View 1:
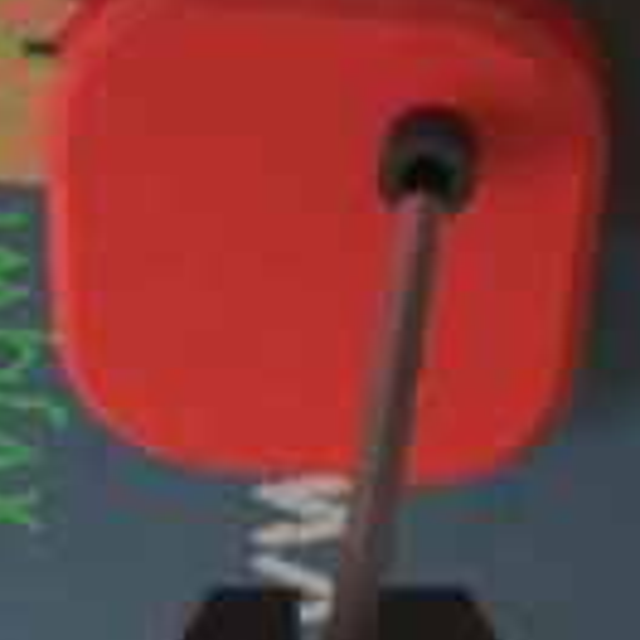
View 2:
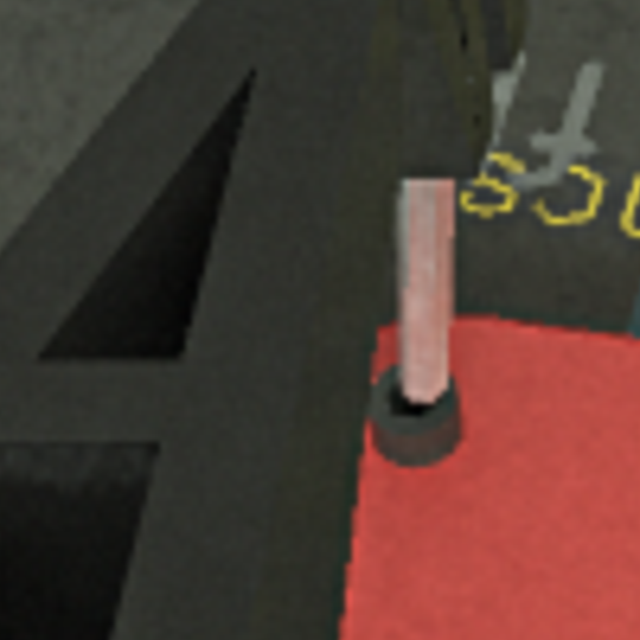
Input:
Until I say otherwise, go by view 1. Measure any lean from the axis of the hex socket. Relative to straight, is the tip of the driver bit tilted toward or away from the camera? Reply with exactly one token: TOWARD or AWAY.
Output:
TOWARD

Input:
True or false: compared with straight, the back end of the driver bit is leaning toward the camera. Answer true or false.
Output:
false

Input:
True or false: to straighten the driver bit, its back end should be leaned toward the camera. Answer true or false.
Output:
true

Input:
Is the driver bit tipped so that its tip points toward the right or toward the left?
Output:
Its tip points toward the right.

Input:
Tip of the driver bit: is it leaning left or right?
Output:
Right.

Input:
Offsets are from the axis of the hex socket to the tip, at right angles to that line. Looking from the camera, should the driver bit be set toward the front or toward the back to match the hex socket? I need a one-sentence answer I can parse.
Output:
It should be set toward the front.

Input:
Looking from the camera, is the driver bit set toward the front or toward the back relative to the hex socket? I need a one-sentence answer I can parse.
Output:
It is set toward the back.
